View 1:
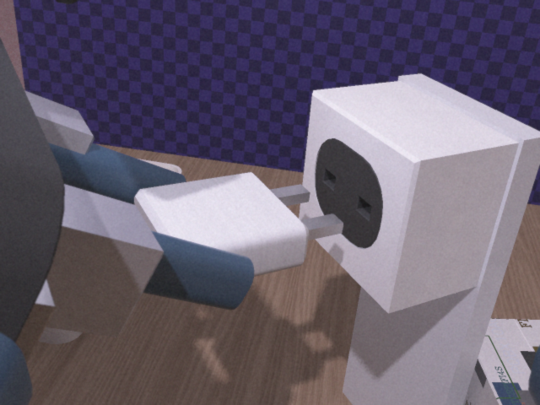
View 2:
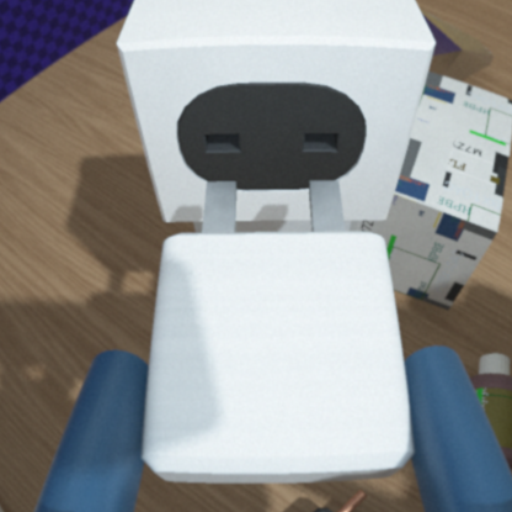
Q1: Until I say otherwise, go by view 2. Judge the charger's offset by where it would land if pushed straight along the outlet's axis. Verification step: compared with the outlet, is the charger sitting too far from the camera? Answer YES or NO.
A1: YES
